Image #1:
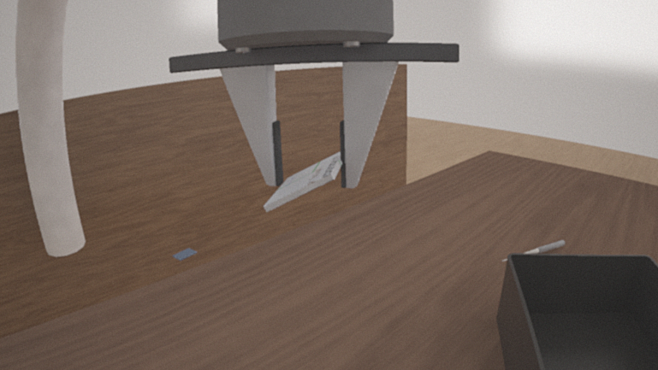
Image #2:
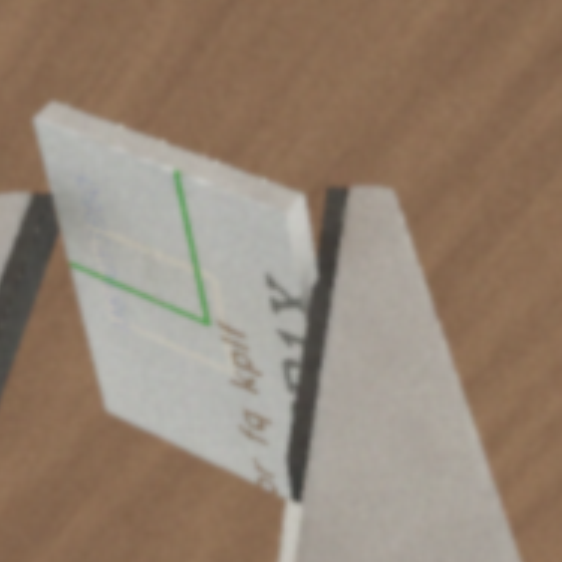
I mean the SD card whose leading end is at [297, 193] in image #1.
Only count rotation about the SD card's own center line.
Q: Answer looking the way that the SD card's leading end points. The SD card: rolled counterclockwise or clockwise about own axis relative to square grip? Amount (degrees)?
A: 27 degrees clockwise

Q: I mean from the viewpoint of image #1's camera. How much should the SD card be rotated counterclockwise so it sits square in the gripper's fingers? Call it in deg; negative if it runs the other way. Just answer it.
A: -27
